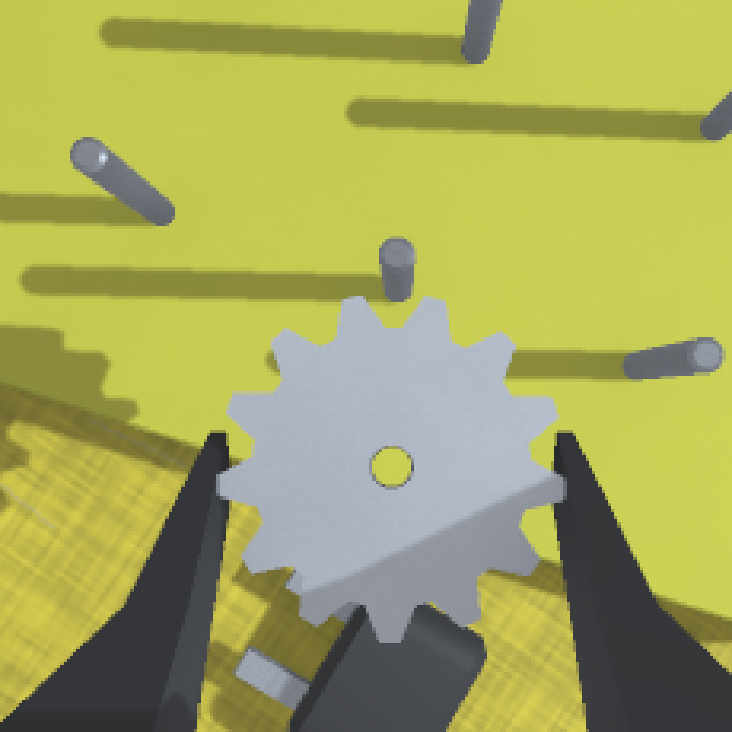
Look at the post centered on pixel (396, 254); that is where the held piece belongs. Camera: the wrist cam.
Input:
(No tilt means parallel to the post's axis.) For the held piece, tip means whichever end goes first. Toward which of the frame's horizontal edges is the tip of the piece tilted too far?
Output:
Toward the bottom edge
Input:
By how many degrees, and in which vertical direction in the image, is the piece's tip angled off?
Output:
3° down
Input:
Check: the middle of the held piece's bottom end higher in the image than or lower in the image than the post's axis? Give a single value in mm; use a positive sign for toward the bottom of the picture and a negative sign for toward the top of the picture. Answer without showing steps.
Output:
33.0
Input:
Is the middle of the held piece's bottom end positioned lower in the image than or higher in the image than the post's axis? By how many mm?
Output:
33.0 mm lower
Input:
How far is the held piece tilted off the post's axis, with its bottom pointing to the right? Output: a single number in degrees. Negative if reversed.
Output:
-1
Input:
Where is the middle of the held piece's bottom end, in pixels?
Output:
(391, 466)
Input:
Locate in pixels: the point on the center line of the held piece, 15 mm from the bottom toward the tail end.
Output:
(391, 466)
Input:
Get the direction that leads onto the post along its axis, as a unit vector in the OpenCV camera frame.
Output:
[0.01, -0.01, 1.00]
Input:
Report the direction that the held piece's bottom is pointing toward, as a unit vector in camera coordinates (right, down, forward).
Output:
[0.00, 0.03, 1.00]
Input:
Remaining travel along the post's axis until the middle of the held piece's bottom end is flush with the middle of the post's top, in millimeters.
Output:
Can't tell exactly when looking along the axis: roughly 0 to 4 mm. A side view would help.
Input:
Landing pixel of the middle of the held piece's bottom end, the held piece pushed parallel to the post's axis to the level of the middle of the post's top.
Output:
(391, 466)
